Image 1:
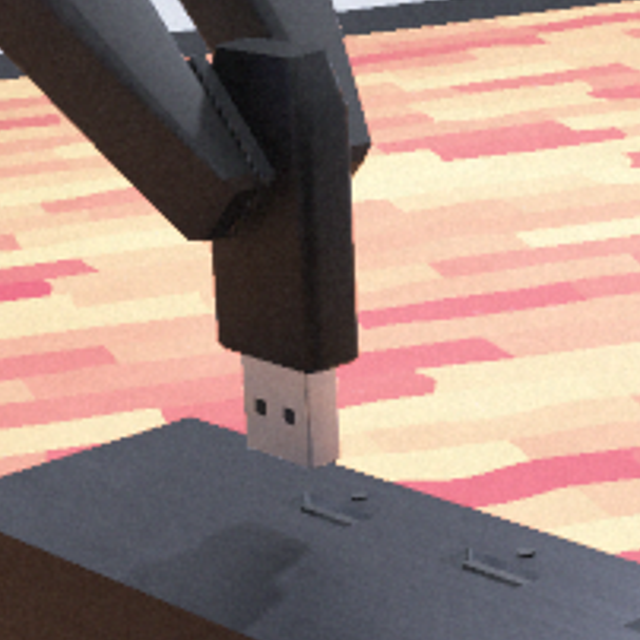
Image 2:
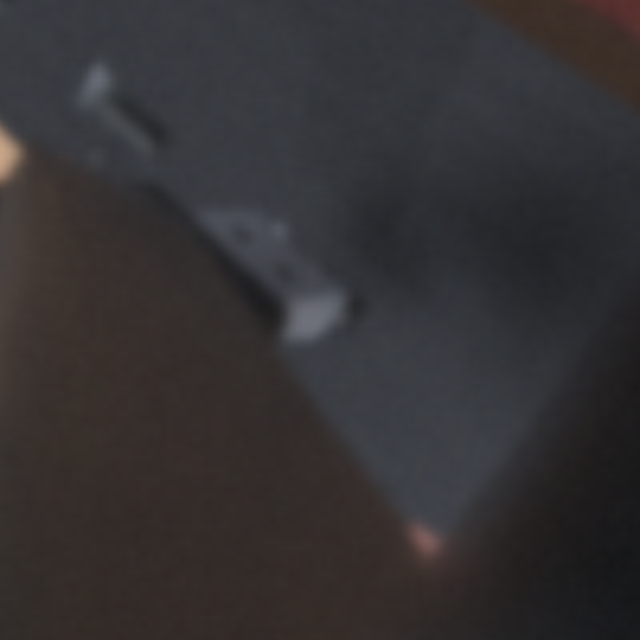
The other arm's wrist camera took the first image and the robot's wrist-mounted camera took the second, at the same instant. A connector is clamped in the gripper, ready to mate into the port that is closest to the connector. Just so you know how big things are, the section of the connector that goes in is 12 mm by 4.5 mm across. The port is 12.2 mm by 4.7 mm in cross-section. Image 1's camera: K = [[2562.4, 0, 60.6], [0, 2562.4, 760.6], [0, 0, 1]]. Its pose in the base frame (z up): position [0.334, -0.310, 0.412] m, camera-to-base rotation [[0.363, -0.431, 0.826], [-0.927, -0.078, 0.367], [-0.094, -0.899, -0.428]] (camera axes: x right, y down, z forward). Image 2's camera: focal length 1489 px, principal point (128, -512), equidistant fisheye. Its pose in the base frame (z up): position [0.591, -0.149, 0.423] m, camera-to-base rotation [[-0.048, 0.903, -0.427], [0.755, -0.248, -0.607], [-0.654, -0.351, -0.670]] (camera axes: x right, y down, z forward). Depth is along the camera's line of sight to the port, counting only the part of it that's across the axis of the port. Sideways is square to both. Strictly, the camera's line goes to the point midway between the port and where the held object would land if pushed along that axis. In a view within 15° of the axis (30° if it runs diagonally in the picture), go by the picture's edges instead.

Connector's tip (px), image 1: (293, 454)
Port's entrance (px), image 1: (325, 509)
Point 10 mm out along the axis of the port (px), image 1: (321, 427)
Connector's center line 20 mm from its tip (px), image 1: (283, 283)
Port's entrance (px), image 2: (308, 283)
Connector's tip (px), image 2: (289, 271)
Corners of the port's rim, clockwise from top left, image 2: (275, 224), (368, 303), (342, 344), (251, 264)
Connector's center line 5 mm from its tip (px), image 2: (254, 274)
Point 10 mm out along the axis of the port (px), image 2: (241, 290)
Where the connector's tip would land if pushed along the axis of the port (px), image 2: (337, 266)
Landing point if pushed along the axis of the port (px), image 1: (296, 514)
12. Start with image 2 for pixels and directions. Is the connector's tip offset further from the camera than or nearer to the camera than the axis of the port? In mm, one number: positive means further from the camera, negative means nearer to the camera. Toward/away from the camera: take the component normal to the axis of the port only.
-3.2
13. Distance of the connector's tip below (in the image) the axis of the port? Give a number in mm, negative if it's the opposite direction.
-1.3
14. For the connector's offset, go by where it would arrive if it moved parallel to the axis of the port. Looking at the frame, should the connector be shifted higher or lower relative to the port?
Lower
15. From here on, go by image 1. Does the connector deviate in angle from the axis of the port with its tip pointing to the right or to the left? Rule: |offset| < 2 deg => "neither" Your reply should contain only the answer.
neither
